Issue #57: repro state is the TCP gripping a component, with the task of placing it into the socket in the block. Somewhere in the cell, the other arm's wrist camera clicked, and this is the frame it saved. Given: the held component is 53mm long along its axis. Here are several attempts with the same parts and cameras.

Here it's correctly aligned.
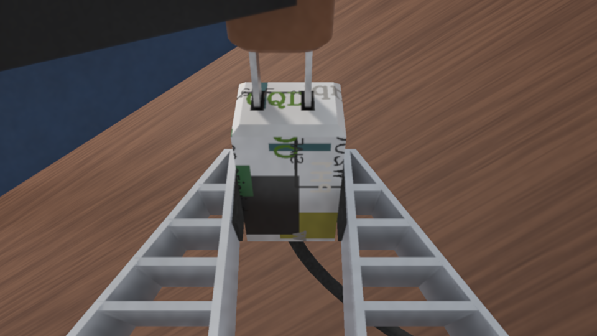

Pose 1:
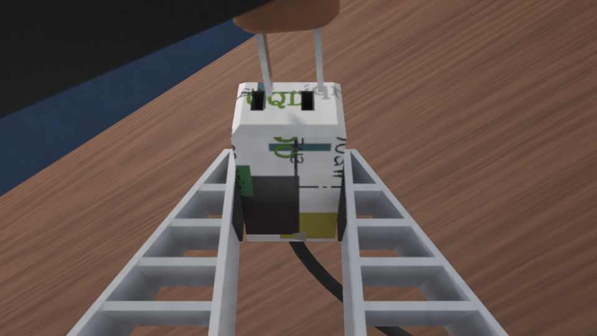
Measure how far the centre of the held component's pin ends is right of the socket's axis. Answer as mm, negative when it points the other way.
+3
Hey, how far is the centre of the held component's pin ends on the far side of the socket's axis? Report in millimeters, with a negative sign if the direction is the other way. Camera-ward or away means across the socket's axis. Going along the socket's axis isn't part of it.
0
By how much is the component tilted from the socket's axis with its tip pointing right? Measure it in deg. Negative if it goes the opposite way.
+5
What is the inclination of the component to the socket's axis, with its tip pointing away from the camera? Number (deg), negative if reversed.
-4

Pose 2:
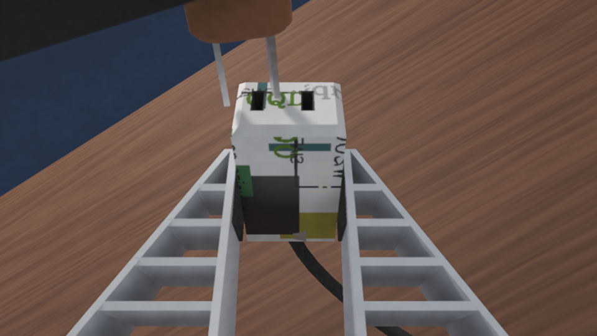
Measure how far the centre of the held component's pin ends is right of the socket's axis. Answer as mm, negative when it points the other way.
-8
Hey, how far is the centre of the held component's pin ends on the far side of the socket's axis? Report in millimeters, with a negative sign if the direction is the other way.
+1
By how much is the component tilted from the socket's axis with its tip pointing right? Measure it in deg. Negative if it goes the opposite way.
+2
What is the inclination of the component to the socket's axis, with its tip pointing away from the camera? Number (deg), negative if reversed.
-7

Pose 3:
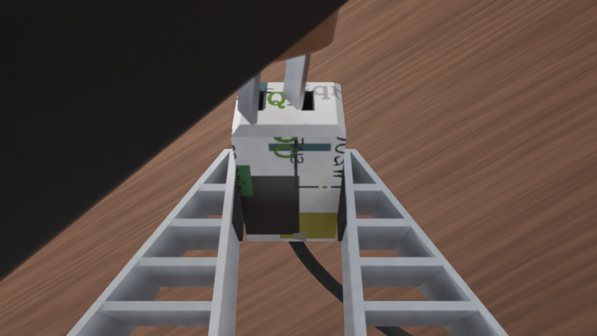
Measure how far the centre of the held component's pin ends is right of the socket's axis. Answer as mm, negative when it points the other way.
-3
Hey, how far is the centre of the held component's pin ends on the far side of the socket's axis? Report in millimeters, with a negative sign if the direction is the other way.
-8
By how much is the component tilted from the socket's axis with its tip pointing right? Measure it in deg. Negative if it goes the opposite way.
-7
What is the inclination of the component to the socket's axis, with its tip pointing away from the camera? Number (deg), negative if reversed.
-2

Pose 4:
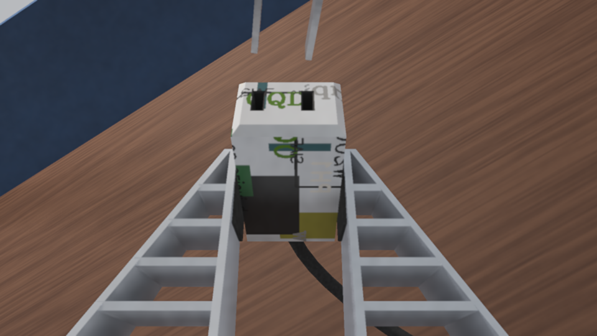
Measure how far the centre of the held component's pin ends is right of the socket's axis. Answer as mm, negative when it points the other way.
0
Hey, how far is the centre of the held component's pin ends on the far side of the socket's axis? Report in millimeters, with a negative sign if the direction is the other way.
+3
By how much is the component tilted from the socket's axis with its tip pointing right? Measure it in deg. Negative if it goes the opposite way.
-8
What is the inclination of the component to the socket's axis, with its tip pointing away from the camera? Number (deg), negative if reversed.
+1

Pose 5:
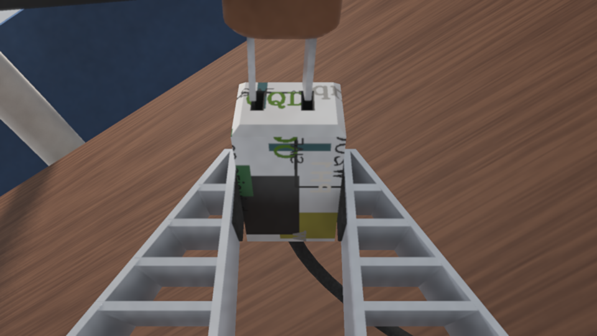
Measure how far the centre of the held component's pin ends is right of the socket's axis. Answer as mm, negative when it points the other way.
-1
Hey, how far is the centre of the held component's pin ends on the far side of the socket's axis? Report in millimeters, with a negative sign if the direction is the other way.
-6
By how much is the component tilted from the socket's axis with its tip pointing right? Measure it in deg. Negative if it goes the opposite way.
-3
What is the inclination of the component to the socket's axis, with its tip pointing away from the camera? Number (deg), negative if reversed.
0
